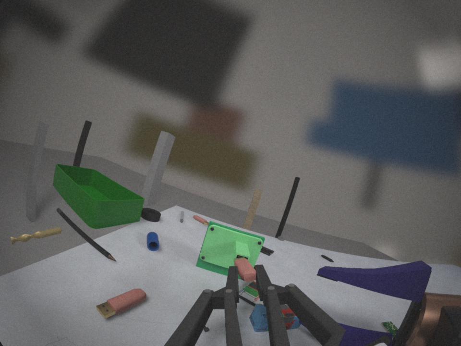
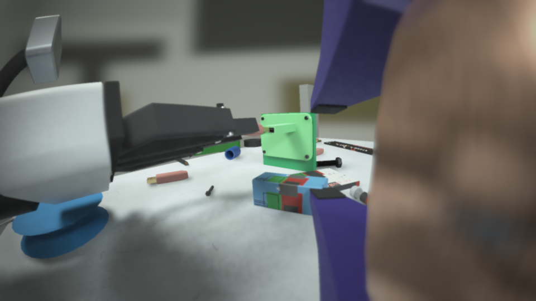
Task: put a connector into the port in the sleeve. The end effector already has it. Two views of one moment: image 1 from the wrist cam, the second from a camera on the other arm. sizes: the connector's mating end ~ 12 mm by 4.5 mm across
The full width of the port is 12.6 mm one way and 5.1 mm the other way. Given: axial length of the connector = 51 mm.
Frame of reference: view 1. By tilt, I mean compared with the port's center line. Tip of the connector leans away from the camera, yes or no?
Yes

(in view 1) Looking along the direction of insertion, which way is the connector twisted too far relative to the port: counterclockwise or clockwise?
counterclockwise

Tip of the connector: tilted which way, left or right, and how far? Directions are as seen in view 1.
9.2° to the left

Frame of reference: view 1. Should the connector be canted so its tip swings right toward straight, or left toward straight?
Right

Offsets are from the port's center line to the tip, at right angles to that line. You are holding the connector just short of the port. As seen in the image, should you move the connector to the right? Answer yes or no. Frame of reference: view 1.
Yes
